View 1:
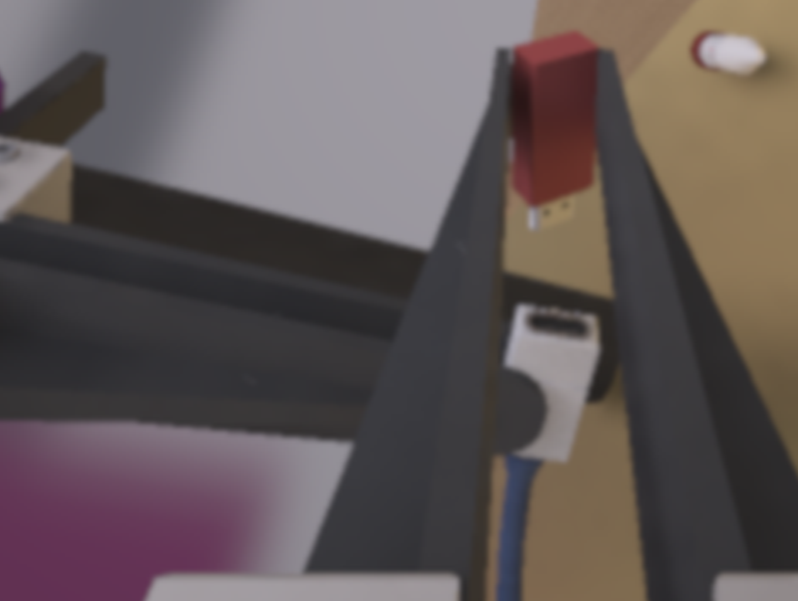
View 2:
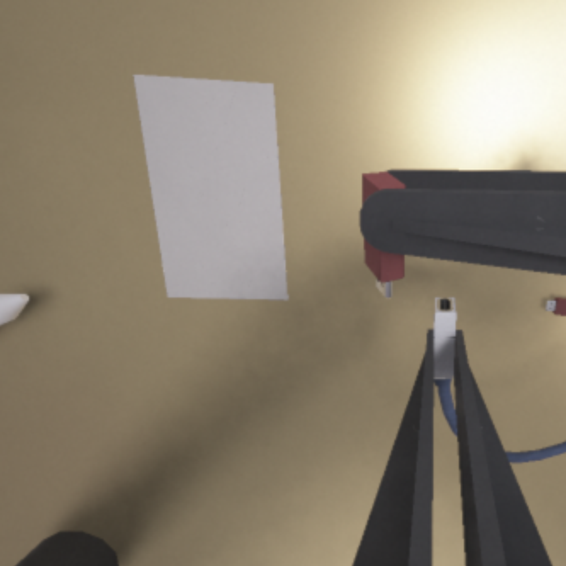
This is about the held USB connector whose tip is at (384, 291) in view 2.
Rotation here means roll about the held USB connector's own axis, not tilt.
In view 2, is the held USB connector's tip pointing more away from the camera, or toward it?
away
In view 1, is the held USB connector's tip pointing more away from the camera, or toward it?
away
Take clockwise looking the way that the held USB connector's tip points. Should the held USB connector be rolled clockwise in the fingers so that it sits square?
yes
